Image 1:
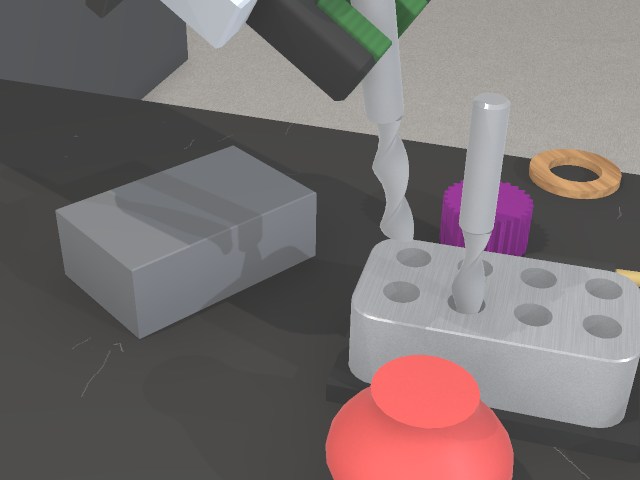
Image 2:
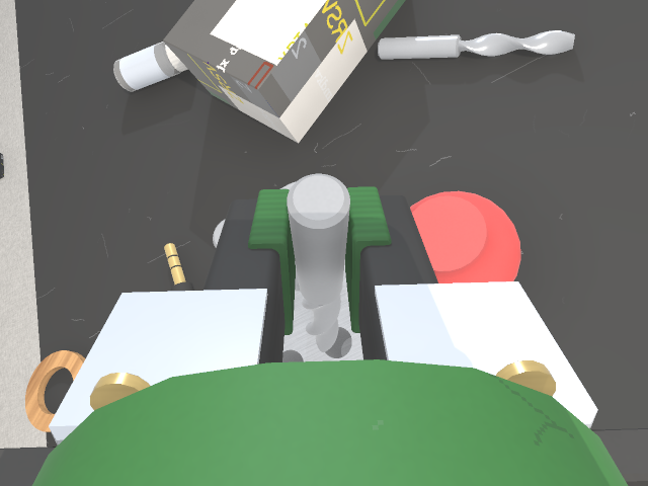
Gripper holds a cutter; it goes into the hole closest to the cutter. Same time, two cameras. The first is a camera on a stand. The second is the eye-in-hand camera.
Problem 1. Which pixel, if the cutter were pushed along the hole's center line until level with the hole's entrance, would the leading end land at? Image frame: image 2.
[342, 346]
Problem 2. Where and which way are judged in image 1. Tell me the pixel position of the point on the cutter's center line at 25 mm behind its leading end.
[392, 185]
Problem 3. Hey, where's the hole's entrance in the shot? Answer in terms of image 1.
[401, 291]
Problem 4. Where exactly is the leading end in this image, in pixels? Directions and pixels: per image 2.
[322, 337]
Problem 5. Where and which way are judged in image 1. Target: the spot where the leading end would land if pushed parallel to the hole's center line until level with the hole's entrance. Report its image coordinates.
[393, 293]
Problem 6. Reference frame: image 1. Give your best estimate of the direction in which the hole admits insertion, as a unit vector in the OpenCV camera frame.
[-0.02, 0.84, 0.54]
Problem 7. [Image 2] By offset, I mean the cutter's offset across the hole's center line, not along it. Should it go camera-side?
No.
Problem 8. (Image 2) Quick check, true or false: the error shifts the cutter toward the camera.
True
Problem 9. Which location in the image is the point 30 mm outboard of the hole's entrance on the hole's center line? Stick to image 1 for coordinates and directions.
[407, 219]
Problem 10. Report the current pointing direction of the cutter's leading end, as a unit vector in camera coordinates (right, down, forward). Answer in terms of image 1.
[0.13, 0.63, 0.77]
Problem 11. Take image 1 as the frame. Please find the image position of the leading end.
[397, 234]
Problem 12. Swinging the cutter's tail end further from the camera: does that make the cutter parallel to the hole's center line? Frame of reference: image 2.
Yes
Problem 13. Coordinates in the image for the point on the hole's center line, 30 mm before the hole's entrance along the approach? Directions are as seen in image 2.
[310, 330]
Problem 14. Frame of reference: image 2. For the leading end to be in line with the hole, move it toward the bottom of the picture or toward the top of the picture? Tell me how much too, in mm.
0.6 mm up
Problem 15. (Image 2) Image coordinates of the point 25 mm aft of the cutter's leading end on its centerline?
[321, 318]
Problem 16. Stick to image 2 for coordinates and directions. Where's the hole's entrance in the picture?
[337, 342]
